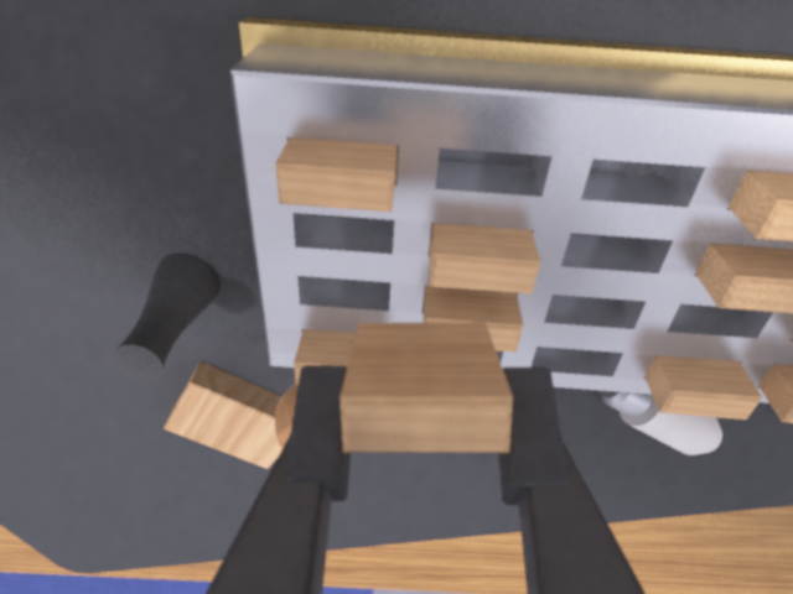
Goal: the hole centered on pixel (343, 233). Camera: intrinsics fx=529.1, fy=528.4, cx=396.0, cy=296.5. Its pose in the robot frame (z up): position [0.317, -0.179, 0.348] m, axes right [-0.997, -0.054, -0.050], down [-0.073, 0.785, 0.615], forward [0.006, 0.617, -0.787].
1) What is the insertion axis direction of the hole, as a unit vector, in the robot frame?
[0.00, 0.00, -1.00]
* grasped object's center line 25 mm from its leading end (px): x=425, y=410
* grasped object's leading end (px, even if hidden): x=422, y=342

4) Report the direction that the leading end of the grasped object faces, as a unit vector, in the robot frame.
[0.00, 0.33, -0.94]

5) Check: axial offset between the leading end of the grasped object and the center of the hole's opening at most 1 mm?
no
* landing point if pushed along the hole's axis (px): x=423, y=243
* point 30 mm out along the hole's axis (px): x=324, y=311

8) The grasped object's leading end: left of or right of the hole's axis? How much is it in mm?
right, 19.9 mm

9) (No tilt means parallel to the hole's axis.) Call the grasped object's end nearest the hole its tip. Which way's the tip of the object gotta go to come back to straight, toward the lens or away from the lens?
Toward

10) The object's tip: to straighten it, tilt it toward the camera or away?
Toward, by 19.2°.

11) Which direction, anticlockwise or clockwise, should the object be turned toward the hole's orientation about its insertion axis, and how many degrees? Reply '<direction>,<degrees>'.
clockwise,4.9
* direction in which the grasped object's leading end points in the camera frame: [0.03, -0.32, 0.95]

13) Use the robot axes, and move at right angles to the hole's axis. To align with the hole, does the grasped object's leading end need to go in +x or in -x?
+x
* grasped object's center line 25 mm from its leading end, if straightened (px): x=420, y=451
